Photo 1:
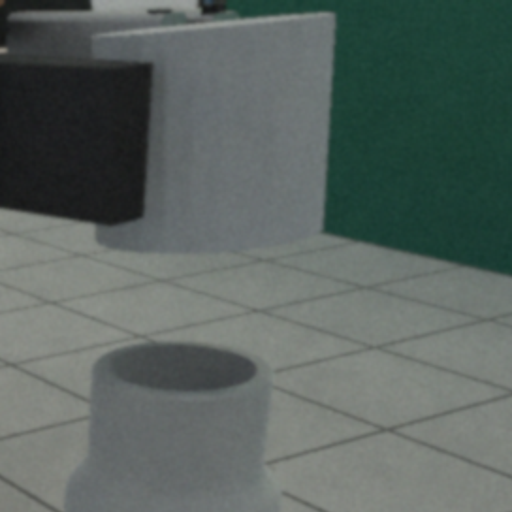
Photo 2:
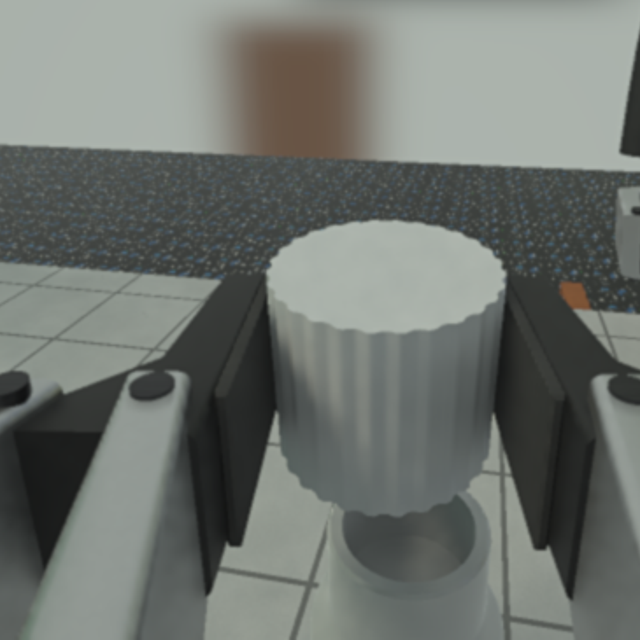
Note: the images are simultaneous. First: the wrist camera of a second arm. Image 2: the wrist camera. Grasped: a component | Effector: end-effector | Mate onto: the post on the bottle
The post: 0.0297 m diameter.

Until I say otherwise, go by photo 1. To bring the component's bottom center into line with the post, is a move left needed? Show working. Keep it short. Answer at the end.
Bottom at (206, 233), post at (181, 366)
Gap along the axis ≈ 21.2 mm
Pushed straight on, it lands at (195, 359)
Its miss has a component of 13.4 px right
Scale that way ≈ 6.14 px/mm
Offset = 13.4 / 6.14 = 2.2 mm
=> yes
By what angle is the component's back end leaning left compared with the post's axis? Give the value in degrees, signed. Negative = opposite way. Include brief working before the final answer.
Bottom at (206, 233)
30 mm back along its center line: (210, 31)
If it were straight, that would be at (223, 31)
The difference has a component of 12.4 px left
At about 6.88 px/mm, that's 12.4 / 6.88 = 1.8 mm
Its back end leans asin(1.8 / 30) = 3° that way, so its bottom points right
=> 3
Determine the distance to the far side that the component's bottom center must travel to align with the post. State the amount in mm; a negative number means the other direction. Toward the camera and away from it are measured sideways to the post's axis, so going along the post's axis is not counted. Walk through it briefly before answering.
Photo 1: bottom at (206, 233), post at (181, 366)
Photo 2: bottom at (384, 429), post at (408, 523)
Let g be the gap along the axis, d the offset away from photo 1's camera, and s the offset to the right in photo 1
s ≈ 2.2 mm
In photo 1 it looks 21.4 mm out along the axis: 0.95 g + 0.31 d = 21.4
In photo 2 it looks -4.5 mm across the axis (right is positive): -0.74 d - 0.67 s = -4.5
Solving: g = 21.2 mm, d = 4.1 mm
=> -4.1
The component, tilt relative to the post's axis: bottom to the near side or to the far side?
near side
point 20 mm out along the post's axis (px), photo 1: (191, 246)
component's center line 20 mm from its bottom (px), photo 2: (385, 329)
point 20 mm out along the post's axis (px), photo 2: (411, 431)
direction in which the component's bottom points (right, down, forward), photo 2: [0.01, 0.92, 0.39]
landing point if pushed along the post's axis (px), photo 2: (383, 526)
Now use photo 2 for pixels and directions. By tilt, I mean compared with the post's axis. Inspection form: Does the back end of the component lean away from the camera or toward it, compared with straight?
The back end leans 5° toward the camera.
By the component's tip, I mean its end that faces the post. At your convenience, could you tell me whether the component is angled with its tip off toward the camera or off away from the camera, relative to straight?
Away
